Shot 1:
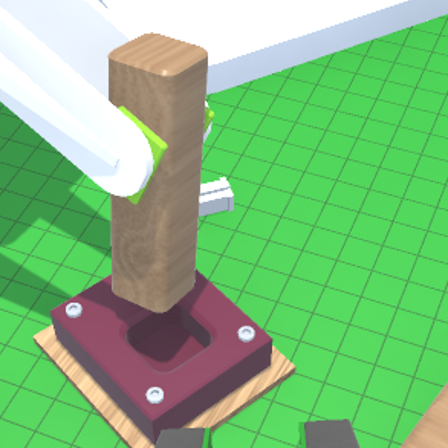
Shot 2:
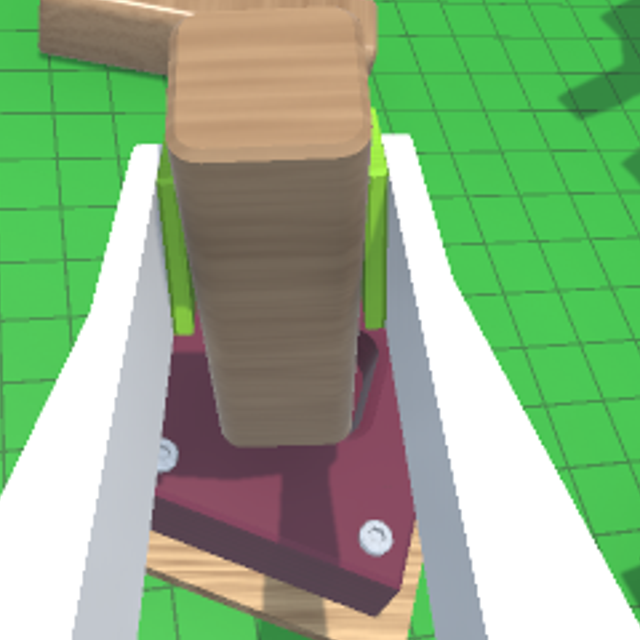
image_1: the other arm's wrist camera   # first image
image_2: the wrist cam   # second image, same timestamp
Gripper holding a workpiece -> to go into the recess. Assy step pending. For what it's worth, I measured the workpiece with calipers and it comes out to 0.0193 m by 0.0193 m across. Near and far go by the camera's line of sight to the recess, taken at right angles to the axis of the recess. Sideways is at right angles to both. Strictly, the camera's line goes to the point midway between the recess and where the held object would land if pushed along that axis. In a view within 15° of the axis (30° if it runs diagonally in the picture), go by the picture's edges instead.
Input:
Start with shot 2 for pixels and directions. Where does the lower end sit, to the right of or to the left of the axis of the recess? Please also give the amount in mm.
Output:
2.3 mm left
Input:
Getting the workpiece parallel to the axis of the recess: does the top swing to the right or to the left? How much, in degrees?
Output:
11 degrees right
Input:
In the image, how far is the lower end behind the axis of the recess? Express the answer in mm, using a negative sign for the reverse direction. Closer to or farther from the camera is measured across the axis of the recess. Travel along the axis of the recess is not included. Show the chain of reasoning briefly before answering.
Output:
Shot 2: lower end at (285, 386), recess at (313, 361)
Shot 1: lower end at (153, 289), recess at (168, 333)
Let g be the gap along the axis, d the offset away from shot 2's camera, and s the offset to the right in shot 2
s ≈ -2.3 mm
In shot 2 it looks -5.3 mm out along the axis: 0.53 g + 0.85 d + 0.01 s = -5.3
In shot 1 it looks 13.2 mm out along the axis: 0.61 g - 0.7 d - 0.37 s = 13.2
Solving: g = 7.6 mm, d = -11.0 mm
Final answer: -11.0
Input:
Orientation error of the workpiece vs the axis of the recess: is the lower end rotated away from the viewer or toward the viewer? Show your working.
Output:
Lower end at (285, 386)
50 mm back along its center line: (274, 197)
If it were straight, that would be at (376, 181)
The difference has a component of 48.4 px toward the viewer
At about 6.68 px/mm, that's 48.4 / 6.68 = 7.2 mm
Its top leans asin(7.2 / 50) = 8° that way, so its lower end points away from the viewer
Final answer: away
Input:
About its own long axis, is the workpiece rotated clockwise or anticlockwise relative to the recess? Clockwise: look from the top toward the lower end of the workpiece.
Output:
anticlockwise
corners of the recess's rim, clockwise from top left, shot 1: (119, 330), (174, 295), (217, 336), (161, 373)
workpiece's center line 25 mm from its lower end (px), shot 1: (155, 215)
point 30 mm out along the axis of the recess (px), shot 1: (161, 264)
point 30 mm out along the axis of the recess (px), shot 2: (361, 257)
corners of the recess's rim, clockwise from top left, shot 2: (272, 290), (386, 333), (357, 438), (234, 391)
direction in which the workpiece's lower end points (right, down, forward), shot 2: [0.05, 0.58, 0.81]
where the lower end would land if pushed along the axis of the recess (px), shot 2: (274, 409)
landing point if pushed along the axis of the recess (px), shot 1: (155, 306)
